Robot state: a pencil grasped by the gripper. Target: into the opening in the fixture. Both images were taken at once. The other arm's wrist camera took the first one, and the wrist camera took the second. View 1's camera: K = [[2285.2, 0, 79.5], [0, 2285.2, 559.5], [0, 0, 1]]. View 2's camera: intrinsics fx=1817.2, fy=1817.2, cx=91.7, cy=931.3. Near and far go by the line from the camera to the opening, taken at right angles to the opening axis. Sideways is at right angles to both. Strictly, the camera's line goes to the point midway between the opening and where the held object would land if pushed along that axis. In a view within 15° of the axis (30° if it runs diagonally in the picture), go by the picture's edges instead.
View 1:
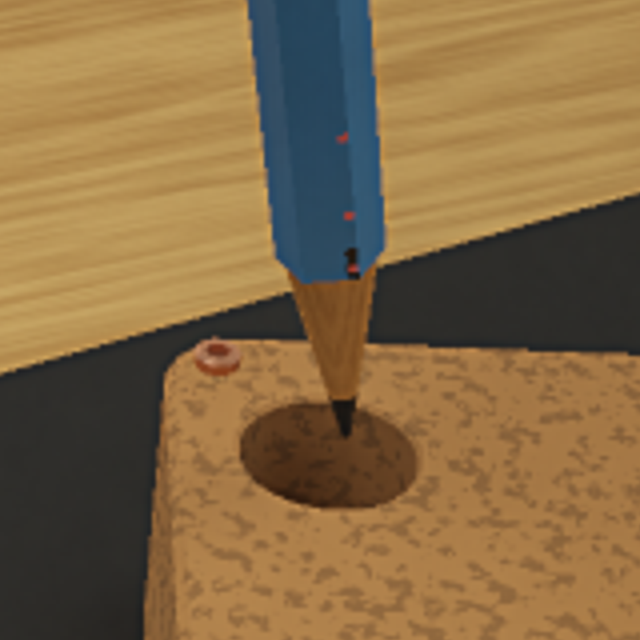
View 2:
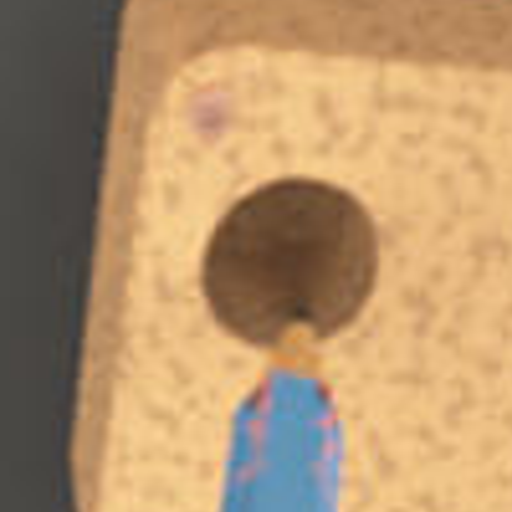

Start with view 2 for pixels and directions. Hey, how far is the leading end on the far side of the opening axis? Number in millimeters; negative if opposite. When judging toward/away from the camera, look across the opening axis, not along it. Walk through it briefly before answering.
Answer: View 2: leading end at (302, 311), opening at (291, 270)
View 1: leading end at (346, 433), opening at (329, 450)
Let g be the gap along the axis, d the offset away from view 2's camera, and s the offset to the right in view 2
s ≈ -0.3 mm
In view 2 it looks 4.0 mm out along the axis: 0.43 g + 0.9 d = 4.0
In view 1 it looks 1.9 mm out along the axis: 0.8 g - 0.47 d + 0.37 s = 1.9
Solving: g = 4.0 mm, d = 2.5 mm
Answer: 2.5

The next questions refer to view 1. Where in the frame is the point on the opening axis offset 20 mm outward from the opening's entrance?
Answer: (354, 282)

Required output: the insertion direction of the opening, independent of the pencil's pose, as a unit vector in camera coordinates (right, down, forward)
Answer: [-0.05, 0.76, 0.64]

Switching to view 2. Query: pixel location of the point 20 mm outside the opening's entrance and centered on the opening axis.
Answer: (322, 362)

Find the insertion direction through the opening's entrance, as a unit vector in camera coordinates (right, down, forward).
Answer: [-0.06, -0.69, 0.72]

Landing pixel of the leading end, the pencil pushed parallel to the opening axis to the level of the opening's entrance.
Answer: (296, 293)

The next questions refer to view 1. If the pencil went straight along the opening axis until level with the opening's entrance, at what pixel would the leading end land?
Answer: (341, 465)

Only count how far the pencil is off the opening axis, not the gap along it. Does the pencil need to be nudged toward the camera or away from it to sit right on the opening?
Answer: Away from it

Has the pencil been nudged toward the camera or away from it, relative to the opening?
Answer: Toward it

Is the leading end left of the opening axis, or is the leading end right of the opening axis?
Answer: Right

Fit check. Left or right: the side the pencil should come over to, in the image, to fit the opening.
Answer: Left
